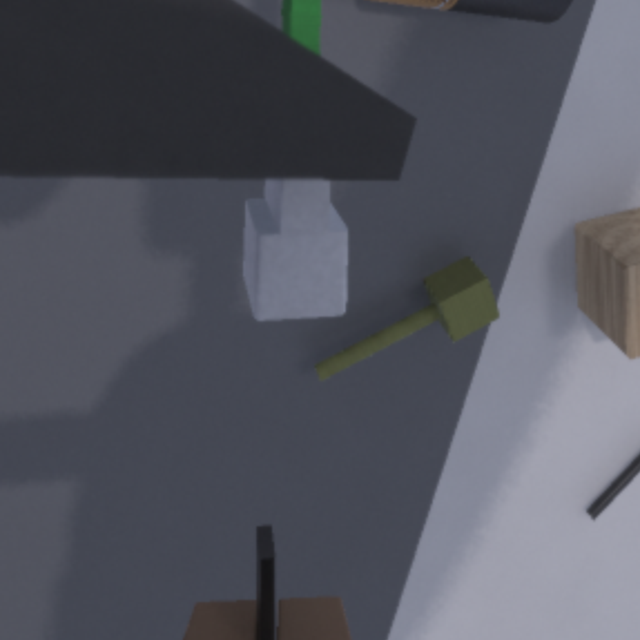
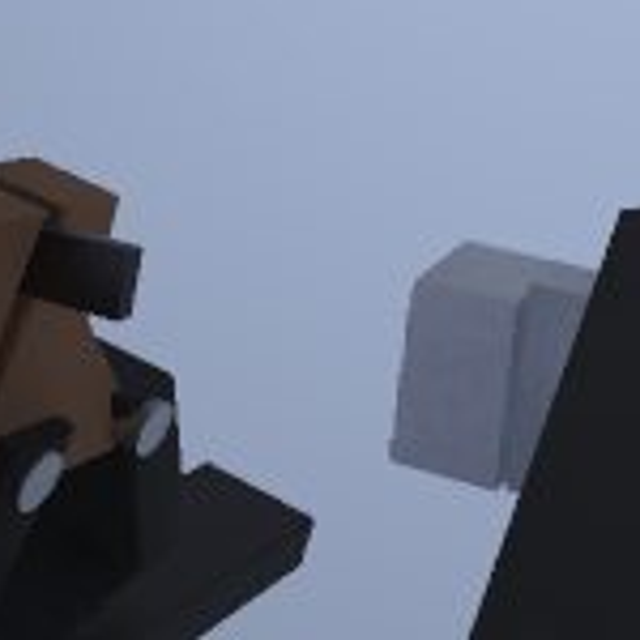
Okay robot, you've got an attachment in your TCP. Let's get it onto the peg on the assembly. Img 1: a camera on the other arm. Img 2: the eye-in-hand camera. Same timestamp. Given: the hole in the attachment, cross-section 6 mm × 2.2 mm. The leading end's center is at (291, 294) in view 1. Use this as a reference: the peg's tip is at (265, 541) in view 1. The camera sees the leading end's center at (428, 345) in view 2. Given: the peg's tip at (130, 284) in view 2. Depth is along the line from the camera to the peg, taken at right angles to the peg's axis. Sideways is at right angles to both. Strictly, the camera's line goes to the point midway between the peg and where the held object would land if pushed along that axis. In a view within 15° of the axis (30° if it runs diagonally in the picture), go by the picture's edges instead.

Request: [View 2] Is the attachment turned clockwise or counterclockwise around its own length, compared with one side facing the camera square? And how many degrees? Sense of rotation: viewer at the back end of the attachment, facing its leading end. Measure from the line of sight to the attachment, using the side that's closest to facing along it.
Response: counterclockwise, 26°

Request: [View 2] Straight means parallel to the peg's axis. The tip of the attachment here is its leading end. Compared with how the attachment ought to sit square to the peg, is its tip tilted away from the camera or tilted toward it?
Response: Toward it

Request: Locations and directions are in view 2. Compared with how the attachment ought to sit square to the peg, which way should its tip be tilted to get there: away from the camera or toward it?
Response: Away from the camera

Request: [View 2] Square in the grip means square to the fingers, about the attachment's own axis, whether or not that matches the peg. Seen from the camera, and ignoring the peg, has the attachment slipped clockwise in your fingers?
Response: Yes

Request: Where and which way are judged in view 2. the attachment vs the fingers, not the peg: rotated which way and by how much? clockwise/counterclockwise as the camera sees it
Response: clockwise, 23°

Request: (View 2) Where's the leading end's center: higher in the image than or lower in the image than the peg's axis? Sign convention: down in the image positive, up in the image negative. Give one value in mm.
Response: -1.4

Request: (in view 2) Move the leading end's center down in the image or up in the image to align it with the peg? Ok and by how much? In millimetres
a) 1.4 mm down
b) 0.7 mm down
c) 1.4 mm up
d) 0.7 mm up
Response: a

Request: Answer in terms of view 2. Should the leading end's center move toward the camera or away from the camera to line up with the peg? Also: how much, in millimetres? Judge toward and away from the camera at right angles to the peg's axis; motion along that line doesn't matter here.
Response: toward, 2.7 mm
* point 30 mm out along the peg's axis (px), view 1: (263, 256)
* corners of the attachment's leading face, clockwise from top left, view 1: (242, 275), (324, 271), (347, 316), (254, 322)
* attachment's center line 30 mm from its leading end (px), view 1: (300, 17)
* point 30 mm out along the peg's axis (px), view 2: (459, 376)
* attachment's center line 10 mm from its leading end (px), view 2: (547, 376)
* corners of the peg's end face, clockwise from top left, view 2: (128, 251), (143, 245), (131, 316), (116, 323)
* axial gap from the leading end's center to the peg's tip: 25.7 mm
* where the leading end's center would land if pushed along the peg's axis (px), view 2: (155, 270)
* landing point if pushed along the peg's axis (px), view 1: (293, 537)
